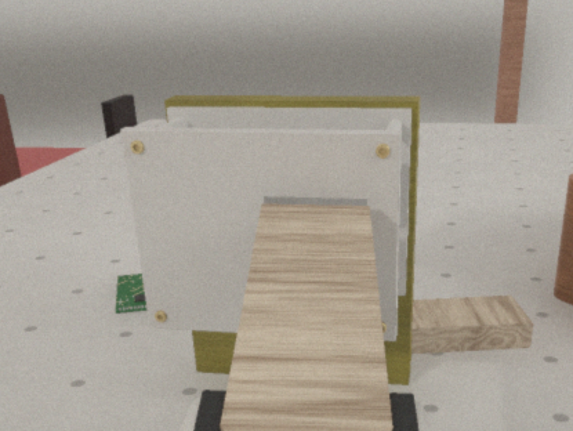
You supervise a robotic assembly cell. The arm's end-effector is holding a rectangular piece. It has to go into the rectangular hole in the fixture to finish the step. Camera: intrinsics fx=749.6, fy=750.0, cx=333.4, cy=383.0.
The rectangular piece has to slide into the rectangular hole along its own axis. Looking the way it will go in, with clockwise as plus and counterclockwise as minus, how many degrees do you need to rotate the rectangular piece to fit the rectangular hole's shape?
-3°
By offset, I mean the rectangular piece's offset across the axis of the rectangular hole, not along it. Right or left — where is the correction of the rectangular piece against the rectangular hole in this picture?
Left
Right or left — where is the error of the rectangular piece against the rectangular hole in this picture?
Right
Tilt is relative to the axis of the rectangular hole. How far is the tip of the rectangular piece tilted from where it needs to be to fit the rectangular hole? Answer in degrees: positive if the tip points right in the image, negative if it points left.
-9°
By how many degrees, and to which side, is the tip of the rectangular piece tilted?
9° to the left
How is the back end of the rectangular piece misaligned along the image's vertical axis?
Tilted down
